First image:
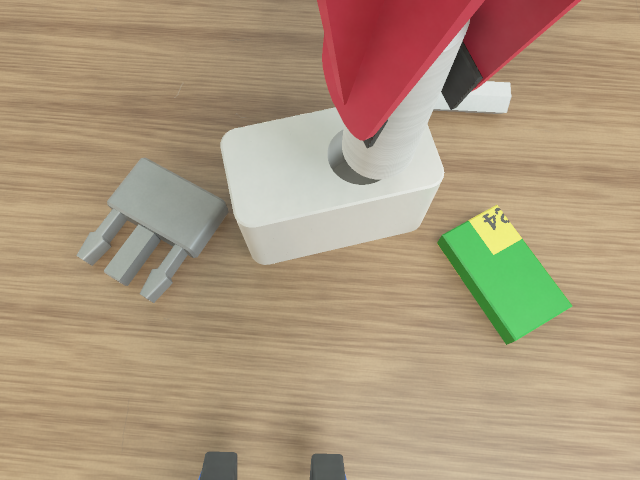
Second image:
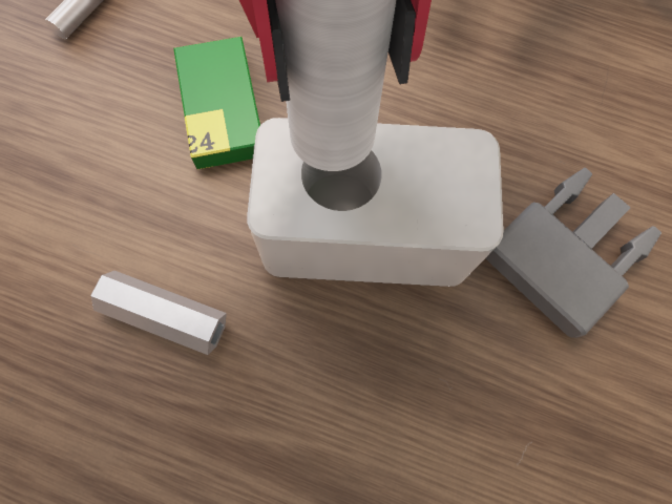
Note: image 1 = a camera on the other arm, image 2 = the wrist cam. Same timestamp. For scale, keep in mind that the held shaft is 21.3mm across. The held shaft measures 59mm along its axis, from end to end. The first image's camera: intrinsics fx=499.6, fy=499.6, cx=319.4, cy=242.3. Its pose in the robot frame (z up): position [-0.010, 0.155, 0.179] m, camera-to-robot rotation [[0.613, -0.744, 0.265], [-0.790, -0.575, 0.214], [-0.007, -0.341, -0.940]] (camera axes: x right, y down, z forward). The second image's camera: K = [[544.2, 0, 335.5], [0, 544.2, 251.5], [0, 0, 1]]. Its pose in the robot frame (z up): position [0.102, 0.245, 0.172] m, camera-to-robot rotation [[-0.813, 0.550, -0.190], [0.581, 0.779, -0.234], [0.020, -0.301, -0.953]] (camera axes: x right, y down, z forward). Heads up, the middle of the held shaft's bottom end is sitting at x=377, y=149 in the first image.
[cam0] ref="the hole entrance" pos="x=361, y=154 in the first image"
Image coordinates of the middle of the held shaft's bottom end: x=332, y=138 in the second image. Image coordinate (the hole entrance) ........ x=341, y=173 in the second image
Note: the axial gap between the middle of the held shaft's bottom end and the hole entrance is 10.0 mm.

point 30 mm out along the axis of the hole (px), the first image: x=369, y=96
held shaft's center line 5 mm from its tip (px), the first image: x=379, y=141
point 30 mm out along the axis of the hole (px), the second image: x=345, y=112
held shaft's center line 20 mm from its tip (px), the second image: x=333, y=87
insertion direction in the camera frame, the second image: [-0.02, 0.30, 0.95]
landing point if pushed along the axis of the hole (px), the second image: x=331, y=156
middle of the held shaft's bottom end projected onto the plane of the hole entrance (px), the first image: x=374, y=165

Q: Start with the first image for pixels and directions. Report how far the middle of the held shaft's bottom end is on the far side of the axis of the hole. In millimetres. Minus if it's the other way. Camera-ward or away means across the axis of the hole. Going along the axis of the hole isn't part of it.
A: -3

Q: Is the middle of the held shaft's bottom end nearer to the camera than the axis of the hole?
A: yes

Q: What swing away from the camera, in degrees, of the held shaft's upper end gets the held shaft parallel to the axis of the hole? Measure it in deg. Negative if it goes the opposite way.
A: 3.2

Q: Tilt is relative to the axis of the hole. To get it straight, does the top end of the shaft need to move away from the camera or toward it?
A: Away

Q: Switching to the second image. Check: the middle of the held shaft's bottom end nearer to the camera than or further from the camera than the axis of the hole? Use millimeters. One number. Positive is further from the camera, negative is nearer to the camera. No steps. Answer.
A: 5

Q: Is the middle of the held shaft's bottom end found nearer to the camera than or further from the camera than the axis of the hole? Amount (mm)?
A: 5 mm further
